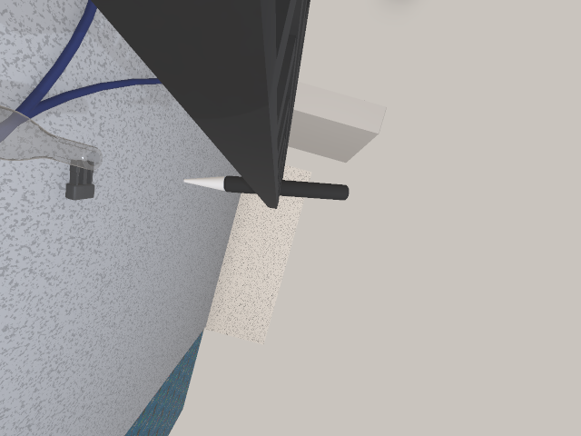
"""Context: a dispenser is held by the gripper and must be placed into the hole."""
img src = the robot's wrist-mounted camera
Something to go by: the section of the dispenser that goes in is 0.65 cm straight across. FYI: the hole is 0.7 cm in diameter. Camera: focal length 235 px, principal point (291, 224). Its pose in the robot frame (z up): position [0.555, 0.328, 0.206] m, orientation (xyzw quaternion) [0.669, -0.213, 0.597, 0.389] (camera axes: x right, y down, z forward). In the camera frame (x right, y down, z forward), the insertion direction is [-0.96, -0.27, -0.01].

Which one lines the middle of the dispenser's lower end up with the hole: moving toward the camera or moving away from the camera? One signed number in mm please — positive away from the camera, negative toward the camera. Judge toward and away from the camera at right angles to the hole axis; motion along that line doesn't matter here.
7.2
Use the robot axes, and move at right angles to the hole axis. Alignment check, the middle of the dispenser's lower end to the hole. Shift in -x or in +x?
+x
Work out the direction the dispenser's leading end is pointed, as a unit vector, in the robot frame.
[-0.21, -0.07, -0.97]
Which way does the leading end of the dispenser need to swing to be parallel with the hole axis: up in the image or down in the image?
Up
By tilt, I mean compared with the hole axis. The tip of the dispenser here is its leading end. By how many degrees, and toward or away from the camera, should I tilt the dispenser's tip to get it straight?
6 degrees, away from the camera.
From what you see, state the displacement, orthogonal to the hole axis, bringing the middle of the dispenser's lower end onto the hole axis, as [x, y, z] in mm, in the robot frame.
[3.7, -6.3, 0.0]
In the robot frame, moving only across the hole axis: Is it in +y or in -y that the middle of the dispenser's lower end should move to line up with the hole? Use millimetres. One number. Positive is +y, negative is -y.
-6.3
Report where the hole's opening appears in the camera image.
(93, 158)
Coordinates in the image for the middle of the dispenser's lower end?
(184, 180)
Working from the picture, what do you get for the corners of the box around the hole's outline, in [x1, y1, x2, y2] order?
[86, 151, 99, 166]
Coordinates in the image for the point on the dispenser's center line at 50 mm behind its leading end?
(296, 189)
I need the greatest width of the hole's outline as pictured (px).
15 px
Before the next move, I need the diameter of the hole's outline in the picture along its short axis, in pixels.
13 px
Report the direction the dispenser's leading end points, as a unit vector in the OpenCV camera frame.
[-0.99, -0.06, -0.10]
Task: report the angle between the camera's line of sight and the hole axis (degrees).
49°
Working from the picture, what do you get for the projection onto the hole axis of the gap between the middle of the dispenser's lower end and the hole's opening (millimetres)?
47.0 mm
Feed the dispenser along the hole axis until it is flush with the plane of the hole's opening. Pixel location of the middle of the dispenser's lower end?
(80, 151)
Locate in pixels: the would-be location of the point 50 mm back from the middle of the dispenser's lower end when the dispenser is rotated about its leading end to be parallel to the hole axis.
(293, 210)
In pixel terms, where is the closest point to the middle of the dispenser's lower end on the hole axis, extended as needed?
(190, 185)
